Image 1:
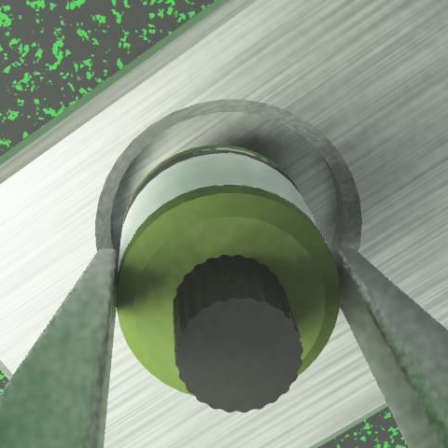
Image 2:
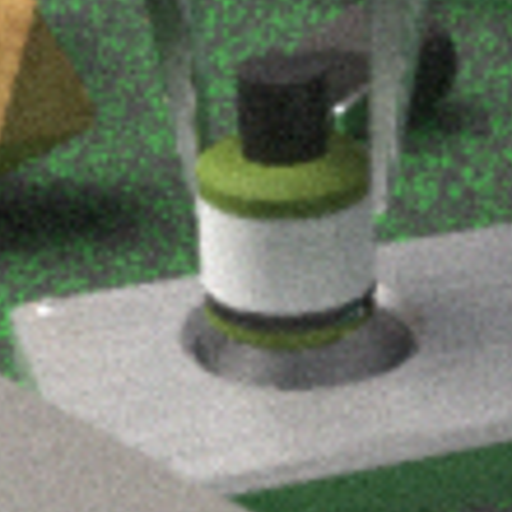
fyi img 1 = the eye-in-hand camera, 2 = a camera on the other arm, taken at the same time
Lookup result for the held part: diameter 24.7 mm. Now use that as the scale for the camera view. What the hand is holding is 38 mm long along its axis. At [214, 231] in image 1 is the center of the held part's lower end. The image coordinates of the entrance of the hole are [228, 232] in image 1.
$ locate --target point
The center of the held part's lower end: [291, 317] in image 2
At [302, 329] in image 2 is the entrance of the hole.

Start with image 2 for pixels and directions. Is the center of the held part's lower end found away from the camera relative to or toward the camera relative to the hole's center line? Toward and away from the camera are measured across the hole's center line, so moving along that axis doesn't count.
Away
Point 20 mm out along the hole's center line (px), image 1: [241, 286]
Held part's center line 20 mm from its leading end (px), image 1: [225, 287]
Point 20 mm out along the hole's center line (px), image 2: [298, 202]
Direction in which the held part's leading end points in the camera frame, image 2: [0.04, 0.89, 0.46]
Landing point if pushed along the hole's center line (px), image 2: [291, 326]
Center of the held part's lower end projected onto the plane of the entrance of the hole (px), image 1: [214, 228]
